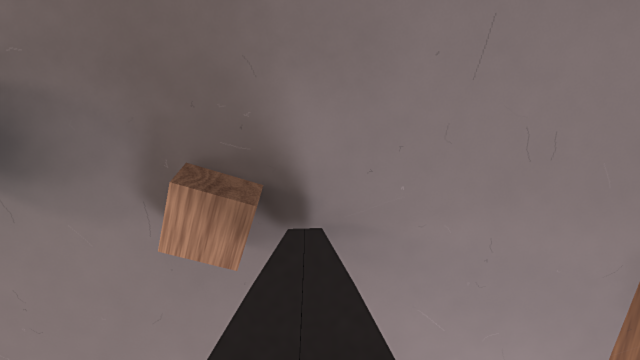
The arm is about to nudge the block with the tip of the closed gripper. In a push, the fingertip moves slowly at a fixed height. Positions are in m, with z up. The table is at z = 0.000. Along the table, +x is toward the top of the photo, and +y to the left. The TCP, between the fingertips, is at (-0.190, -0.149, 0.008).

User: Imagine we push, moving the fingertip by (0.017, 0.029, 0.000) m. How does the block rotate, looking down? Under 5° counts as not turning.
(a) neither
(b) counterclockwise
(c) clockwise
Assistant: b

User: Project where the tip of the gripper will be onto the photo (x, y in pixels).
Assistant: (235, 207)

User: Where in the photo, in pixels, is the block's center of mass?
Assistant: (211, 217)

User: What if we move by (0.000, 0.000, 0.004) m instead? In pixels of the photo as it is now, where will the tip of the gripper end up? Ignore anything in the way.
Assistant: (305, 245)
